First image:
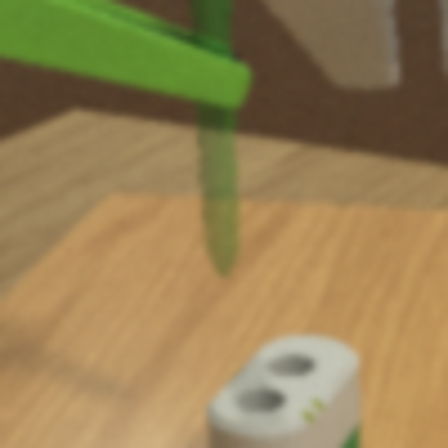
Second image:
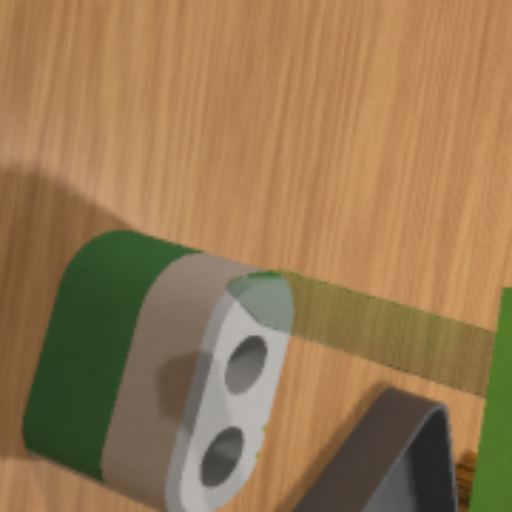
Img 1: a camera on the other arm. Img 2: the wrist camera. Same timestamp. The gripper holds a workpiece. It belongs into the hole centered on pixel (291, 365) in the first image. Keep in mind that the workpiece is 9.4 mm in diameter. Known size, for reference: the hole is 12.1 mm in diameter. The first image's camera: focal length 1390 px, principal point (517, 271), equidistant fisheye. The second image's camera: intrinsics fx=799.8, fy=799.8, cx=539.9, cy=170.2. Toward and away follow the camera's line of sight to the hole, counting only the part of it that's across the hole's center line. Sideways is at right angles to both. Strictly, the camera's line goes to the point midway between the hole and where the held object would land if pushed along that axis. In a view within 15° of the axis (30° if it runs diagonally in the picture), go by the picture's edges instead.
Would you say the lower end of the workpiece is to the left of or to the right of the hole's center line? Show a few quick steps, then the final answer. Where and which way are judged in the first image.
Leading end at (224, 277), hole at (291, 365)
Gap along the axis ≈ 11.9 mm
Pushed straight in, it lands at (227, 319)
Its miss has a component of 60.9 px left
Scale that way ≈ 3.97 px/mm
Offset = 60.9 / 3.97 = 15.3 mm
=> Left
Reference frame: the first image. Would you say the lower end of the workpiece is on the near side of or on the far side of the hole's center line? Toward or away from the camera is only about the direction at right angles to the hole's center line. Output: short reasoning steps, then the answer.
The first image: leading end at (224, 277), hole at (291, 365)
The second image: leading end at (231, 284), hole at (246, 364)
Let g be the gap along the axis, d the offset away from the first image's camera, and s the offset to the right in the first image
s ≈ -15.4 mm
In the first image it looks 23.5 mm out along the axis: 0.89 g + 0.45 d + 0.01 s = 23.5
In the second image it looks -7.4 mm out along the axis: 0.83 g - 0.38 d + 0.42 s = -7.4
Solving: g = 12.0 mm, d = 28.8 mm
=> Far side
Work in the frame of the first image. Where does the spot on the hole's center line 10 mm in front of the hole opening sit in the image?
(289, 328)
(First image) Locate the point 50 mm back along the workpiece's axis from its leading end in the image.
(214, 88)
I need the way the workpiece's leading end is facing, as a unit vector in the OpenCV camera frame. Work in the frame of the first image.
[-0.02, 0.92, 0.39]
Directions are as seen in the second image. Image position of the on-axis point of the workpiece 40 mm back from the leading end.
(446, 350)
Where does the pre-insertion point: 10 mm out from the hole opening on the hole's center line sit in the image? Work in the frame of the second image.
(287, 379)
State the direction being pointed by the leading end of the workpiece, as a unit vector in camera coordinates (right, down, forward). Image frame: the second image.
[-0.92, -0.20, 0.32]
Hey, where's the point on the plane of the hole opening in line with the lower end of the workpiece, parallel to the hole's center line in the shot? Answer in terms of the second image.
(175, 267)
